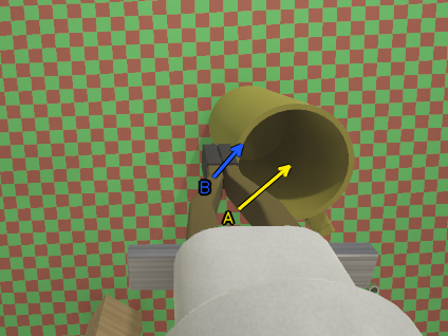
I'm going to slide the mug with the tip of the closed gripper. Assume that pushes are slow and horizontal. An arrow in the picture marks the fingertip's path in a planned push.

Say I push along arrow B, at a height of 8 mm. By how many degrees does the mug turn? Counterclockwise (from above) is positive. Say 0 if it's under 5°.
0
